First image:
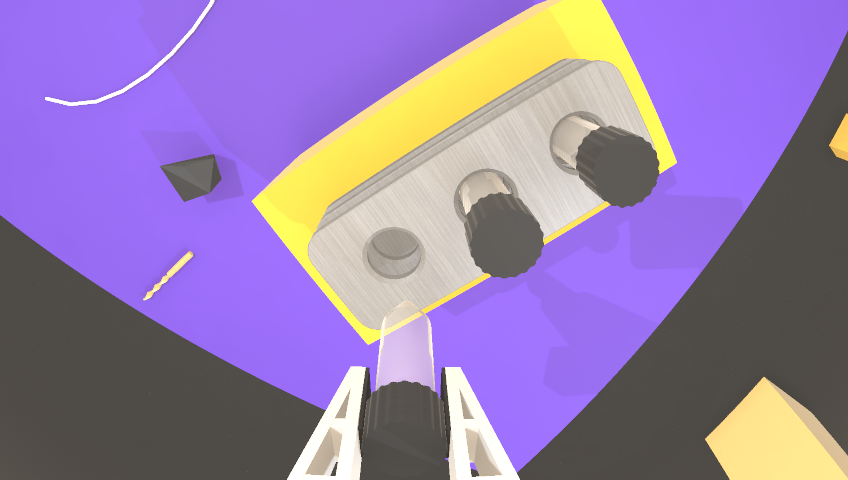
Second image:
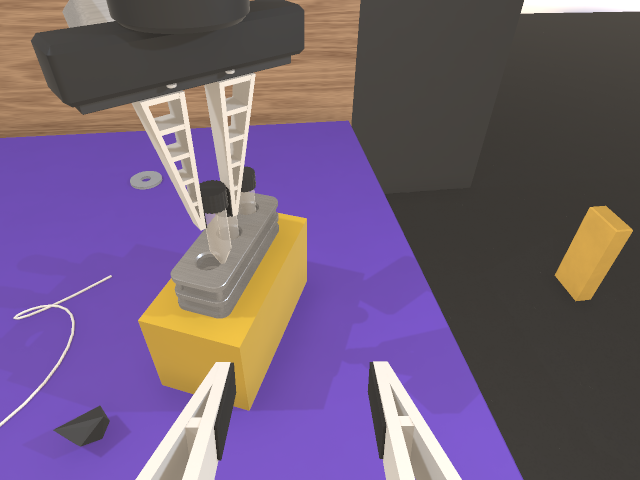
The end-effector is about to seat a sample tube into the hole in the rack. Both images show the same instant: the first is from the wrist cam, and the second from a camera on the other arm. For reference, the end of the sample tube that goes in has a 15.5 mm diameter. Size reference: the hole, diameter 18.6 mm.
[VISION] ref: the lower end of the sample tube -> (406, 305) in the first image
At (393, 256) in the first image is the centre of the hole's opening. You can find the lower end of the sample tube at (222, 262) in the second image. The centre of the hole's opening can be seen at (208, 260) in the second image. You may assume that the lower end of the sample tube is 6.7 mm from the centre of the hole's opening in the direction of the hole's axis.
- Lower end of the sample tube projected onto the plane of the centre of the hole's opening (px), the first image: (407, 295)
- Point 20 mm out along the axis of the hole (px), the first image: (391, 284)
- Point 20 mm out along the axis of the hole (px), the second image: (204, 240)
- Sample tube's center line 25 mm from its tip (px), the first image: (406, 348)
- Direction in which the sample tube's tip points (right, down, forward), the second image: [-0.02, 0.77, 0.64]
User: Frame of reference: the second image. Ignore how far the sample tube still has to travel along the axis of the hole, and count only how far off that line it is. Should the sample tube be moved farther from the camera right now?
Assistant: Yes
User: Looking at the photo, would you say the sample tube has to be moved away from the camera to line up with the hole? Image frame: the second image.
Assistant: Yes
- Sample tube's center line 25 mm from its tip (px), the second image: (218, 236)
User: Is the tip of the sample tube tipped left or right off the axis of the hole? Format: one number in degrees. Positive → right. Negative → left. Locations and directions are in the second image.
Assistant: 0
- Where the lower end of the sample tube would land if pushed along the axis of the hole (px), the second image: (223, 268)
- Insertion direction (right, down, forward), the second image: [-0.02, 0.77, 0.64]
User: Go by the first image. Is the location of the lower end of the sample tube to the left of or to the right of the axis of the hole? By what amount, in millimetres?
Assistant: 5.2 mm right
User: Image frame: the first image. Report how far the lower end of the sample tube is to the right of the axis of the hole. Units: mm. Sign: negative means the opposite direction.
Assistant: 5.2
